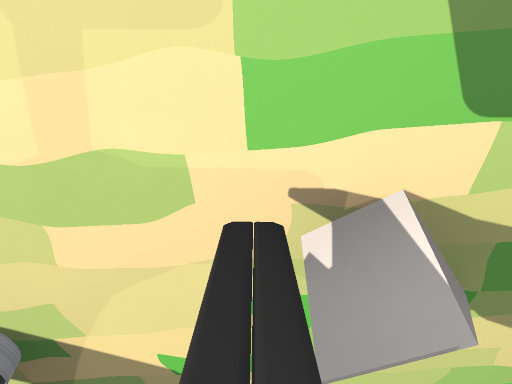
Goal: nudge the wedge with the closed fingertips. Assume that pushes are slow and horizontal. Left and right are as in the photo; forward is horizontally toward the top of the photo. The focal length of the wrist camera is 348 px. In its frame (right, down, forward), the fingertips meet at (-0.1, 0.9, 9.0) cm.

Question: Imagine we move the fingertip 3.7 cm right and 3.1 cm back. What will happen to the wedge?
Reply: It slides along with almost no turn.

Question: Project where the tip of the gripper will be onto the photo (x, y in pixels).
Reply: (372, 294)

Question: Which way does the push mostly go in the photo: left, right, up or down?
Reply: right

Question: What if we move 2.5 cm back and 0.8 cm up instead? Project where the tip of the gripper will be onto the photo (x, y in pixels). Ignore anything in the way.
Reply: (253, 306)

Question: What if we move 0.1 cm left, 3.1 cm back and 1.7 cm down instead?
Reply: (251, 252)

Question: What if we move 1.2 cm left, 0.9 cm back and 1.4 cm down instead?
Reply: (214, 212)
